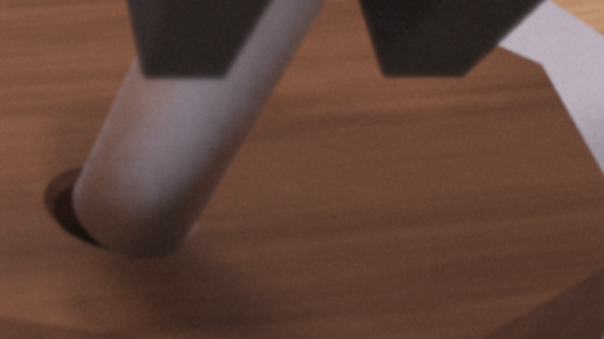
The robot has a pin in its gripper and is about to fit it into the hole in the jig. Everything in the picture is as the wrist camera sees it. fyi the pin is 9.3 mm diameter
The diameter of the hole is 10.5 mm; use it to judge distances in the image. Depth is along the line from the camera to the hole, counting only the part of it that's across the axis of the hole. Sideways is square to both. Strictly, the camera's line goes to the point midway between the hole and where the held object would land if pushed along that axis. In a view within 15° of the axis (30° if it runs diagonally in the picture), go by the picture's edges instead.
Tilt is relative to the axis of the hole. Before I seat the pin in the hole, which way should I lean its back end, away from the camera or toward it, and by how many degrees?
Away from the camera, by 14 degrees.
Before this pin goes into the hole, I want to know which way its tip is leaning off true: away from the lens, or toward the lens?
Away from the lens
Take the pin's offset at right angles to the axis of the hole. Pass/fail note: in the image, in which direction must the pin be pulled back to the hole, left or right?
Left
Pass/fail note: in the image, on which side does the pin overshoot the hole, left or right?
Right
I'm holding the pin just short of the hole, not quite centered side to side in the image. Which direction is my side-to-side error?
Rightward.
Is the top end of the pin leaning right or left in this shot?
Right.
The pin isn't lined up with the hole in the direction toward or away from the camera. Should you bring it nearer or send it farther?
Farther
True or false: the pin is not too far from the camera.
True
